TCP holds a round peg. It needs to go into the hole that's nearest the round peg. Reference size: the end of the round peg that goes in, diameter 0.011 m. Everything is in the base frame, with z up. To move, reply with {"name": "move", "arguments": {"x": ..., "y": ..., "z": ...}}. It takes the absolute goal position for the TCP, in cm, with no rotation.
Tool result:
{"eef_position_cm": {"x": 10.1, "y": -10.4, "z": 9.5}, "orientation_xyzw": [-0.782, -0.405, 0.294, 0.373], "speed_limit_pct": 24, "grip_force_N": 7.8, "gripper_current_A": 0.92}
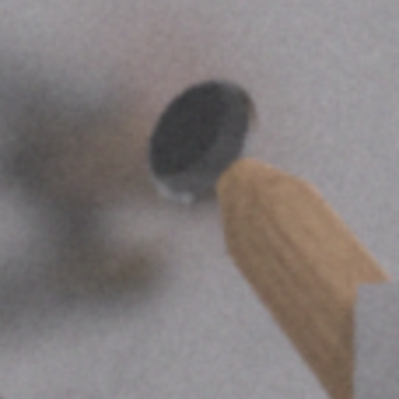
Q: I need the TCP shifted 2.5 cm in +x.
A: {"name": "move", "arguments": {"x": 12.6, "y": -10.4, "z": 9.5}}
